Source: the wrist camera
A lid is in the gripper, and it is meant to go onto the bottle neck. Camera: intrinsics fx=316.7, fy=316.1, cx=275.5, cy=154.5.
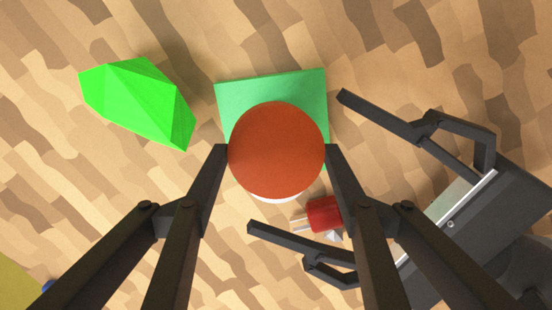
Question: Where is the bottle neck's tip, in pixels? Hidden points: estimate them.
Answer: (275, 174)
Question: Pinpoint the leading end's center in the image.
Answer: (274, 145)
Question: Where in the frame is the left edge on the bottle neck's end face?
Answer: (241, 174)
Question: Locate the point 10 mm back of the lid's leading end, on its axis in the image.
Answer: (275, 150)
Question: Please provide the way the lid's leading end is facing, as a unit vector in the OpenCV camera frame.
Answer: [-0.06, -0.28, 0.96]
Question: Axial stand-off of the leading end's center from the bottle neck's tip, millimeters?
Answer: 13.2 mm
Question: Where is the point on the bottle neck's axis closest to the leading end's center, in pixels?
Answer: (275, 184)
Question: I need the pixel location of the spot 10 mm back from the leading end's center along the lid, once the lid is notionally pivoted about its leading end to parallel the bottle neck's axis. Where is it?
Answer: (274, 152)
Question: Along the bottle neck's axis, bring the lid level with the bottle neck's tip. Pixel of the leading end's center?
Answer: (274, 137)
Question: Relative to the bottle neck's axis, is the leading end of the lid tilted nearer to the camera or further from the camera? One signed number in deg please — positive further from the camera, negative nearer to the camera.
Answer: 8.0
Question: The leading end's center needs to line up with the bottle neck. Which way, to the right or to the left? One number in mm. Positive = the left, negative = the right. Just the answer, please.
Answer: -0.9
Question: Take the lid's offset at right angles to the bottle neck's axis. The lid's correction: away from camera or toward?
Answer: Away from the camera.
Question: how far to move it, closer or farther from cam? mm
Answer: farther, 25.3 mm
